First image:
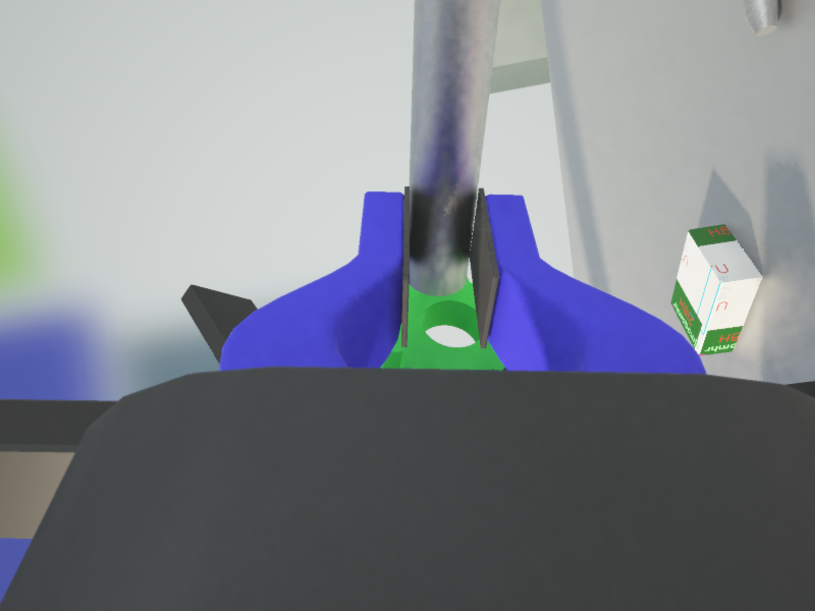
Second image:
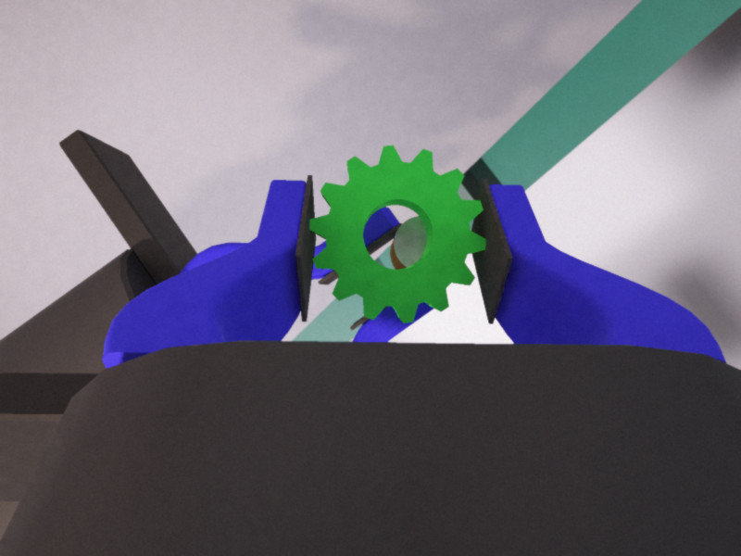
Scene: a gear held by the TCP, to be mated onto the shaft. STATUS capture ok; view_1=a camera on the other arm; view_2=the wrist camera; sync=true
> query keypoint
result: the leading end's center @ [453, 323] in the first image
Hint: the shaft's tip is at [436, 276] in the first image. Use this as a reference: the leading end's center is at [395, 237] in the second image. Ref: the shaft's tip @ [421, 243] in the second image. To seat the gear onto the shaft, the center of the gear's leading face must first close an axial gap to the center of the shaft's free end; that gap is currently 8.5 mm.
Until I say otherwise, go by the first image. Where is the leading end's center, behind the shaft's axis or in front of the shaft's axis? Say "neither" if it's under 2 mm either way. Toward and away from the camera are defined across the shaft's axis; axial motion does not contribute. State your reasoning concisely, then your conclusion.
Leading end at [453, 323], shaft at [436, 276]
Gap along the axis ≈ 8.5 mm
Pushed straight on, it lands at [456, 290]
Its miss has a component of 11.2 px toward the viewer
Scale that way ≈ 3.22 px/mm
Offset = 11.2 / 3.22 = 3.5 mm
Answer: In front

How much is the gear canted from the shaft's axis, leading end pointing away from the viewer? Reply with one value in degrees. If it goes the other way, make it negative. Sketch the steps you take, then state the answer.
Leading end at [453, 323]
10 mm back along its center line: [446, 354]
If it were straight, that would be at [449, 357]
The difference has a component of 2.8 px away from the viewer
At about 3.39 px/mm, that's 2.8 / 3.39 = 0.8 mm
Its back end leans asin(0.8 / 10) = 5° that way, so its leading end points toward the viewer
Answer: -5

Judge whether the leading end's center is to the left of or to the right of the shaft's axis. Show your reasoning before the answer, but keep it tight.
Leading end at [453, 323], shaft at [436, 276]
Gap along the axis ≈ 8.5 mm
Pushed straight on, it lands at [456, 290]
Its miss has a component of 21.4 px to the right
Scale that way ≈ 5.21 px/mm
Offset = 21.4 / 5.21 = 4.1 mm
Answer: Right

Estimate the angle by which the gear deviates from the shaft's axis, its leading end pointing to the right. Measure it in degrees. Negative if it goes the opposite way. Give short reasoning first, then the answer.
Leading end at [453, 323]
10 mm back along its center line: [446, 354]
If it were straight, that would be at [449, 357]
The difference has a component of 3.2 px to the left
At about 4.71 px/mm, that's 3.2 / 4.71 = 0.7 mm
Its back end leans asin(0.7 / 10) = 4° that way, so its leading end points to the right
Answer: +4
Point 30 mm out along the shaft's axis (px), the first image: [428, 379]
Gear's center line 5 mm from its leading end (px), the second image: [397, 235]
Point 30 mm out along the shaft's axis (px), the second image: [425, 232]
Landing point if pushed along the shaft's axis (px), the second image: [396, 240]

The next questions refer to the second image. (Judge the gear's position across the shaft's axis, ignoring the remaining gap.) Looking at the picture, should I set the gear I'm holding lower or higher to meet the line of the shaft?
lower

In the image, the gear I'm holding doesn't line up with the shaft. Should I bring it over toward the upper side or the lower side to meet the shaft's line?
lower
